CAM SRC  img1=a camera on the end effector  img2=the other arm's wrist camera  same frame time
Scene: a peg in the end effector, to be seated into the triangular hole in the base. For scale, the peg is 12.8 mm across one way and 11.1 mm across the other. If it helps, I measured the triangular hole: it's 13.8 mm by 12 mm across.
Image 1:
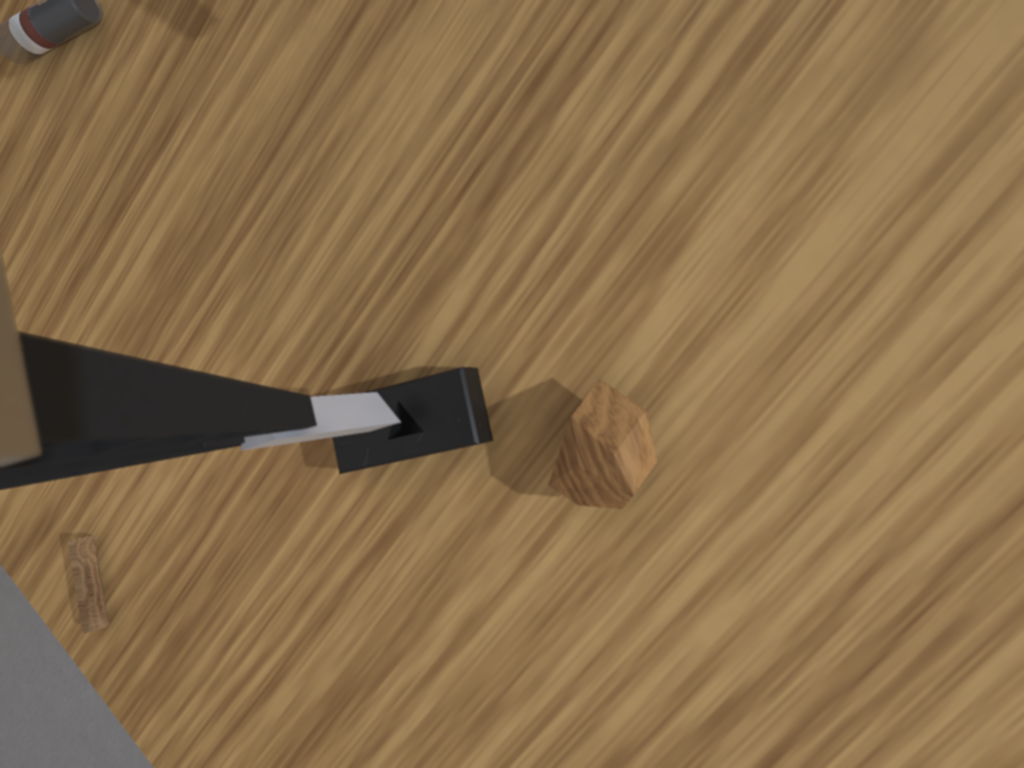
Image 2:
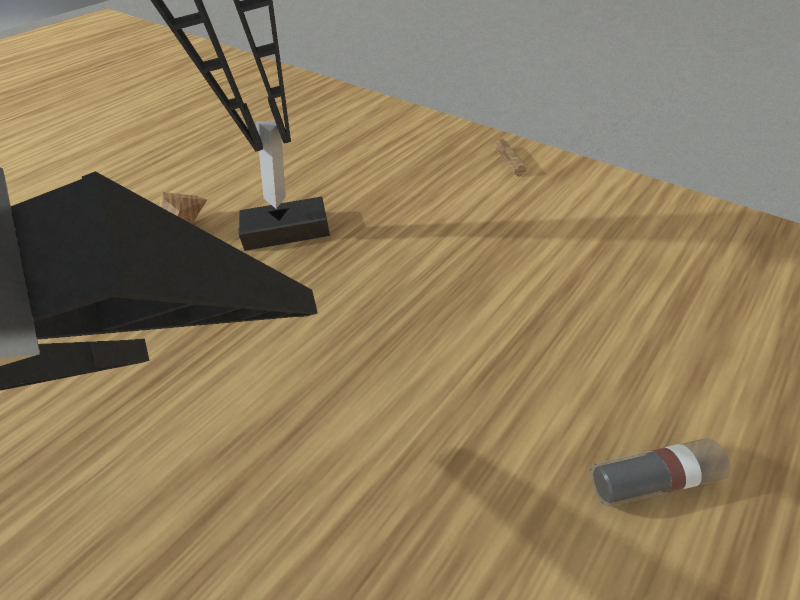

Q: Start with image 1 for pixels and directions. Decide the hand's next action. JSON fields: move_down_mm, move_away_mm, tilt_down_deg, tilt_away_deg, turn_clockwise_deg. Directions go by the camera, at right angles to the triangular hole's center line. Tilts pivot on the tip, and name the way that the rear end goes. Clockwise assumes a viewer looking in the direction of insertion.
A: {"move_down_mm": 3.5, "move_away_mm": -0.7, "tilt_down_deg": -1, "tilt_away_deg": -9, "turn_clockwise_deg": 2}
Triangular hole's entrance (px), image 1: (403, 424)
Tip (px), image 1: (382, 415)
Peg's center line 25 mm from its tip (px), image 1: (323, 422)
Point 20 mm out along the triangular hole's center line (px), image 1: (370, 428)
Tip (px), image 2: (275, 201)
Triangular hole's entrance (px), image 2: (278, 213)
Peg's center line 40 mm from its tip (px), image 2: (270, 138)
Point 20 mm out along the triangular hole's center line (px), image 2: (270, 185)
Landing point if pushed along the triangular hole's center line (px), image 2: (279, 216)
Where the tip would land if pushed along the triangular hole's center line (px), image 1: (399, 413)
